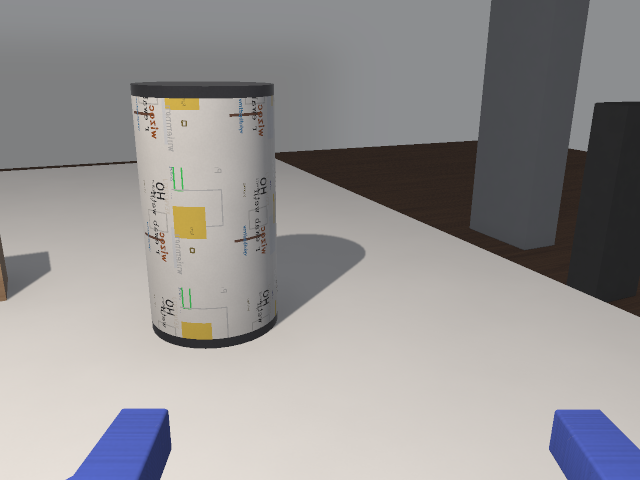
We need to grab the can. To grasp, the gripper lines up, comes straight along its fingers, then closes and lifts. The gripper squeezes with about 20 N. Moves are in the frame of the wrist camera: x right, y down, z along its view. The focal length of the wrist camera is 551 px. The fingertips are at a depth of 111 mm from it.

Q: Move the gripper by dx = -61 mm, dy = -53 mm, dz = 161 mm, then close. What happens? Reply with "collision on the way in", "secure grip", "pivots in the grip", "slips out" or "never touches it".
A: secure grip

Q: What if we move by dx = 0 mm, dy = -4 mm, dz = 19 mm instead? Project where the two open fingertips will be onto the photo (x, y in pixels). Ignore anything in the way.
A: (192, 384) and (517, 384)

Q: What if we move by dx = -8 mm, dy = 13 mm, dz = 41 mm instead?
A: (182, 424) and (461, 424)

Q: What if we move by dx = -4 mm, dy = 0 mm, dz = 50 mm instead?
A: (202, 371) and (466, 371)

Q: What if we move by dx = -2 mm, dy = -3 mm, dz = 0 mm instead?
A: (161, 416) and (543, 416)
